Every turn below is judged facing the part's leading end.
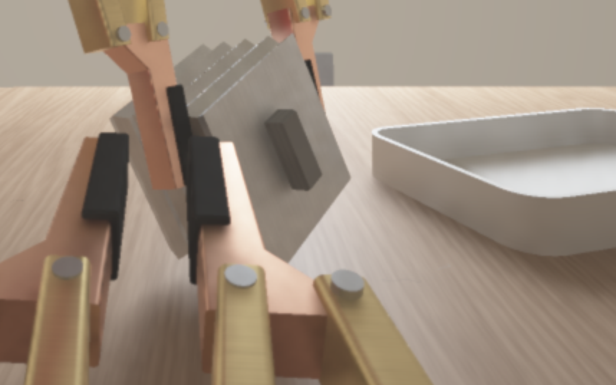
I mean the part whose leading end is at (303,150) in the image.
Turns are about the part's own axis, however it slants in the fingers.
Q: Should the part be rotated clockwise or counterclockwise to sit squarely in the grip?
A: Clockwise
